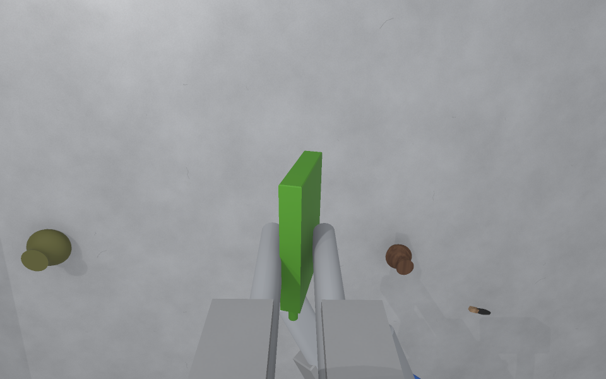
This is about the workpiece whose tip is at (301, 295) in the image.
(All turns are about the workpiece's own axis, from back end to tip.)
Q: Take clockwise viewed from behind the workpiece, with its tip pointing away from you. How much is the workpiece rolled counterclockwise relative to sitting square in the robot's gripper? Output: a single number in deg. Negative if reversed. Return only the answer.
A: -13

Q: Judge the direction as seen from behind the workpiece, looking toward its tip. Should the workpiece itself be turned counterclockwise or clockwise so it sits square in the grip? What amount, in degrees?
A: 13° counterclockwise
